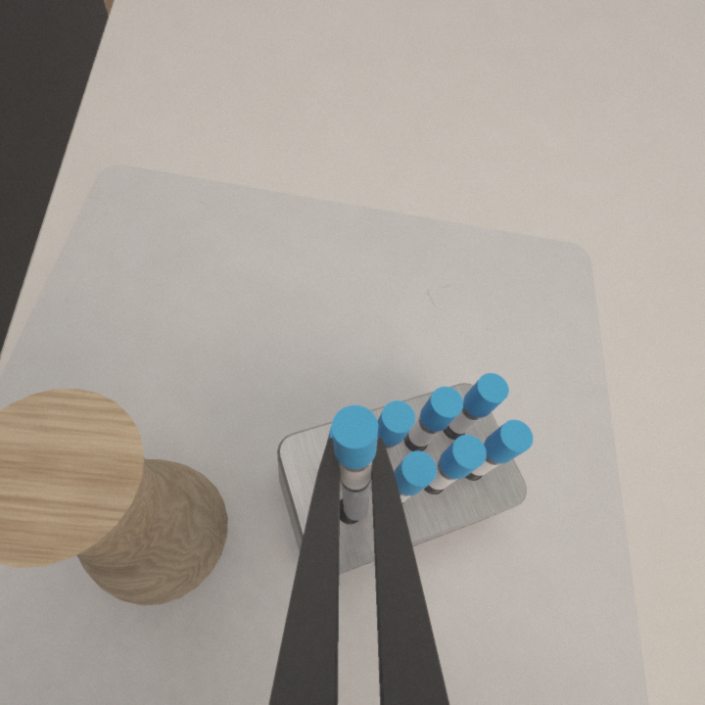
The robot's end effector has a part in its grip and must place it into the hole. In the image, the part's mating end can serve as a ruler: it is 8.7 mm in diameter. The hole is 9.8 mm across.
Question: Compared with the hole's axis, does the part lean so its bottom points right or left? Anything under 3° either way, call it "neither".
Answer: Right
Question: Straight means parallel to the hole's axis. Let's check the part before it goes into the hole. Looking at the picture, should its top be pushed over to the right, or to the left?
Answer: Right
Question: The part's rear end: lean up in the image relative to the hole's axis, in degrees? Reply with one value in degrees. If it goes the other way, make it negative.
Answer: 4
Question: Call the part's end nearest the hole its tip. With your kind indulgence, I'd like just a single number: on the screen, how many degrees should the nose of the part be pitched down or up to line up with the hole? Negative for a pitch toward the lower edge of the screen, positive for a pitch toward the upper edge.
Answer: +4°
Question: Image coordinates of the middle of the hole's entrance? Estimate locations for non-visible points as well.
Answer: [349, 510]
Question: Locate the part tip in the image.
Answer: [356, 508]
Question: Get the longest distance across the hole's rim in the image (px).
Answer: 28
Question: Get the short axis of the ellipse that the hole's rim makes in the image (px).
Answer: 27
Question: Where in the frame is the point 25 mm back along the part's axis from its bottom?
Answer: [355, 489]
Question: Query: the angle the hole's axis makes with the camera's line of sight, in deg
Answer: 11
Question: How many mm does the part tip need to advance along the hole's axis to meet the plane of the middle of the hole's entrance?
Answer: Can't tell exactly from nearly end-on: roughly 0 to 11 mm. A look from the side would settle it.
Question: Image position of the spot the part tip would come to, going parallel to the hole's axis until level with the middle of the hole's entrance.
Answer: [354, 510]
